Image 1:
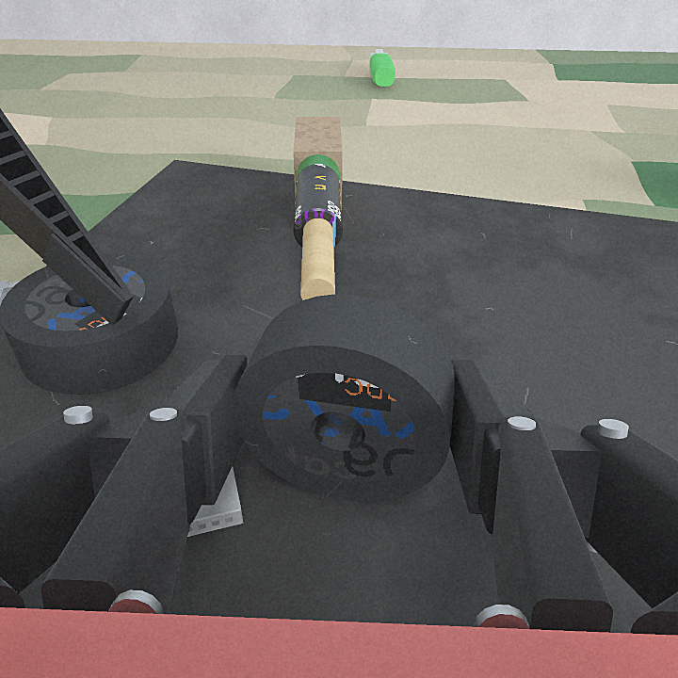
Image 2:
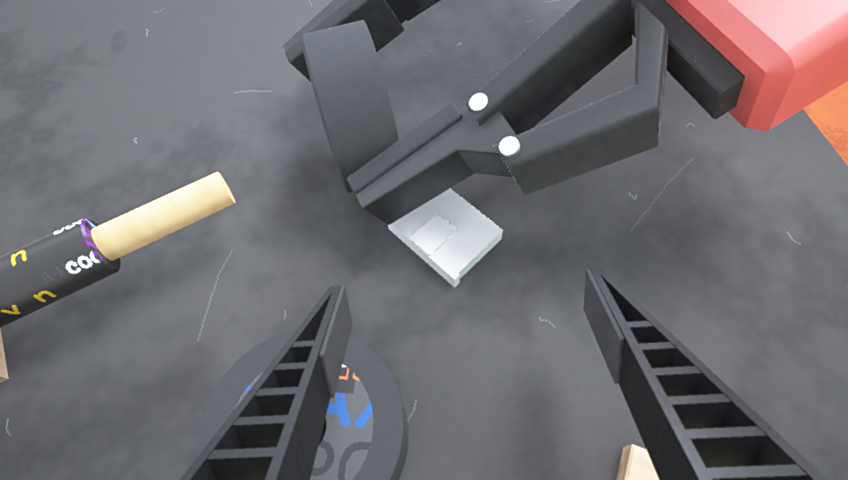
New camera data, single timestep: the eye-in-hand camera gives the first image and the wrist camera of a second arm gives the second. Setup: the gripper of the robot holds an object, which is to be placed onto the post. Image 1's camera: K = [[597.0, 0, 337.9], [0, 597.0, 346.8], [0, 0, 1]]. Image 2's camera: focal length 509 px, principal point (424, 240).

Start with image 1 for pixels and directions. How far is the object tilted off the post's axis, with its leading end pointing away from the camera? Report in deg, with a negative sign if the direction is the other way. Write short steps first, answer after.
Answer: If it were straight, the object would be seen about 43° from end-on
It's seen about 43° from end-on
Its tail end leans 43 - 43 = 0°
Answer: 0
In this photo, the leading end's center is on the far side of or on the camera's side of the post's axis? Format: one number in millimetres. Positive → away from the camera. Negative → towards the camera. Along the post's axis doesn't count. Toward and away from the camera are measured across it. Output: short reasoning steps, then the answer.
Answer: Image 1: leading end at (354, 375), post at (317, 293)
Image 2: leading end at (324, 117), post at (226, 187)
Let g be the gap along the axis, d the offset away from image 1's camera, and s the offset to the right in image 1
s ≈ 8.5 mm
In image 1 it looks 19.1 mm out along the axis: 0.57 g + 0.82 d - 0.04 s = 19.1
In image 2 it looks 34.2 mm out along the axis: 1.0 g + 0.07 d + 0.05 s = 34.2
Solving: g = 33.8 mm, d = 0.2 mm
Answer: 0.2
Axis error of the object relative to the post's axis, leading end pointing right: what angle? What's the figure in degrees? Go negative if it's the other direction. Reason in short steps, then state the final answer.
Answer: Leading end at (354, 375)
10 mm back along its center line: (345, 405)
If it were straight, that would be at (356, 406)
The difference has a component of 10.6 px left
At about 4.51 px/mm, that's 10.6 / 4.51 = 2.4 mm
Its tail end leans asin(2.4 / 10) = 14° that way, so its leading end points right
Answer: 14
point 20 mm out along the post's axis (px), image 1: (317, 338)
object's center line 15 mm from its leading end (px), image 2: (373, 105)
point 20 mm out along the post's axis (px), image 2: (292, 156)
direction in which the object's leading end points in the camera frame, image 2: [-0.96, 0.27, -0.09]
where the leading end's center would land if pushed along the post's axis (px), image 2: (216, 166)
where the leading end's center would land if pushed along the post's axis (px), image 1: (348, 292)
